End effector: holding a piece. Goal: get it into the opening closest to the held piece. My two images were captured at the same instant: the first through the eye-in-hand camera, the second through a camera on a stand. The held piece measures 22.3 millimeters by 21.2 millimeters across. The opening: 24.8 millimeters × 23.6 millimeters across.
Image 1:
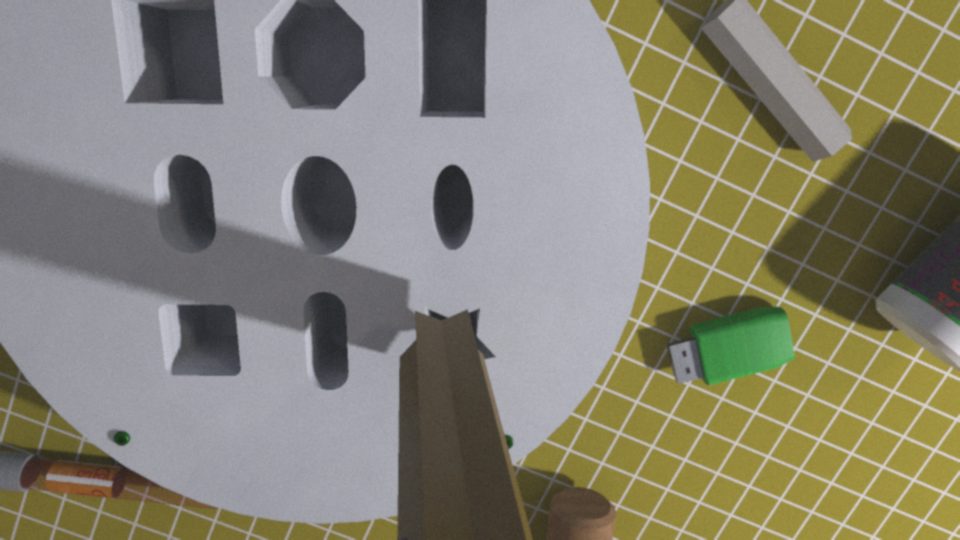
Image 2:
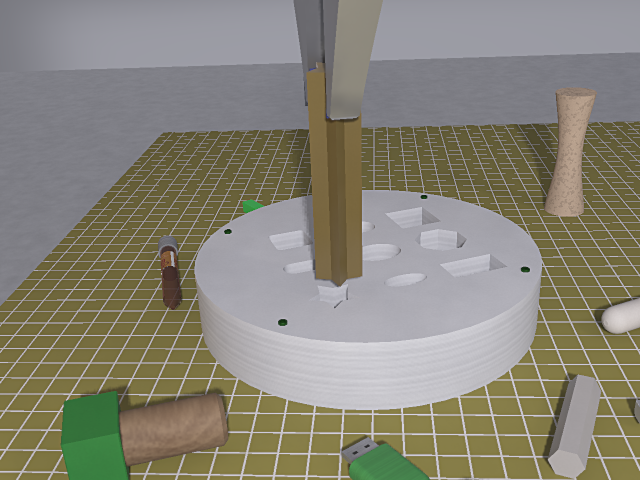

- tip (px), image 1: (441, 343)
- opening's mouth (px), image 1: (452, 343)
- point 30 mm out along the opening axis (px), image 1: (447, 390)
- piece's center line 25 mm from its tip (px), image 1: (447, 387)
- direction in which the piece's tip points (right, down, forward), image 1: [-0.11, -0.31, 0.95]
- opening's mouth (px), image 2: (333, 294)
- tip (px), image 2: (338, 273)
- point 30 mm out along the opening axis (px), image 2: (331, 238)
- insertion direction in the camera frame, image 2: [0.04, 0.91, 0.42]
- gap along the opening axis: 9.8 mm
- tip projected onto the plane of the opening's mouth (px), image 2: (339, 291)
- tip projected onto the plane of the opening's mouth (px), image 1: (443, 329)

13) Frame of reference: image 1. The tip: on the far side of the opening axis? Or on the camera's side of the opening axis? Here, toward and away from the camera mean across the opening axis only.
camera's side

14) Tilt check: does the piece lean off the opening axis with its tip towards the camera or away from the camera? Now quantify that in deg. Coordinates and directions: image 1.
towards, 1 degree

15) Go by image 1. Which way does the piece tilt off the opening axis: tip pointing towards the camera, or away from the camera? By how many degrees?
towards, 1 degree

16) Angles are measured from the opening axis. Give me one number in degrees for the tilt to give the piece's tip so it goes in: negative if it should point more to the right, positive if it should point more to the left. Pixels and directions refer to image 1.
-6°

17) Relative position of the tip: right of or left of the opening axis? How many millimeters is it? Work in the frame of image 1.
left, 3.0 mm

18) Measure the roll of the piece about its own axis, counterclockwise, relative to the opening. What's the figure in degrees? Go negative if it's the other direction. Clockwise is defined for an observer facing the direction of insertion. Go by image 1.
0

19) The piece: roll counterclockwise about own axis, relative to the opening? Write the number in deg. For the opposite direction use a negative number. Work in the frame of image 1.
0
